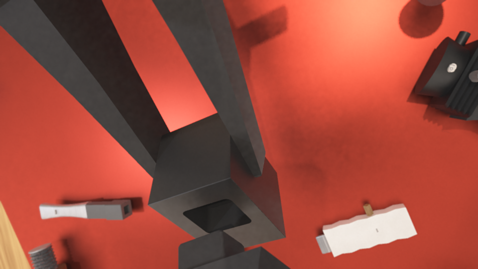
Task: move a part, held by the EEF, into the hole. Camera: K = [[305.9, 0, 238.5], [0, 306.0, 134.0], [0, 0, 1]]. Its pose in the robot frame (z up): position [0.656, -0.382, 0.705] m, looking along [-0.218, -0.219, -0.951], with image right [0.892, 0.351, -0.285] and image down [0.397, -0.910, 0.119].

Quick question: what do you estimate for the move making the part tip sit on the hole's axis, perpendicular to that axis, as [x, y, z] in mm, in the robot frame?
[1.2, 2.0, 0.6]
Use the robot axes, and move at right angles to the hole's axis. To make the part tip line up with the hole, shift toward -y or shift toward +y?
+y
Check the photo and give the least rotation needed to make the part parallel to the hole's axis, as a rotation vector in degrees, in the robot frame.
[0, -5, -3]
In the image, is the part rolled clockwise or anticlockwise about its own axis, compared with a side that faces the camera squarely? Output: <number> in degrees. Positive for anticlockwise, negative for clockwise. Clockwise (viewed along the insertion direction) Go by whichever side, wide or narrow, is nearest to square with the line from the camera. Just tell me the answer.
29.0
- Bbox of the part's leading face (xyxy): [178, 229, 243, 258]
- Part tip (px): (212, 244)
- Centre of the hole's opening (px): (218, 217)
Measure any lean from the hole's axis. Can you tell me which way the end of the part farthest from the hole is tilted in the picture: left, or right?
Right
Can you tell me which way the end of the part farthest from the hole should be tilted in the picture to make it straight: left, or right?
Left
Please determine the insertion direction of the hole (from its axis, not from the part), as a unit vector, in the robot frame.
[-0.46, 0.50, -0.74]
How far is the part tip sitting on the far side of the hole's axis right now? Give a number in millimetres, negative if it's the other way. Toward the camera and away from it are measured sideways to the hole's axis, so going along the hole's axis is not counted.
2
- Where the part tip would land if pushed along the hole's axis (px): (212, 220)
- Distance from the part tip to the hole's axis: 2 mm
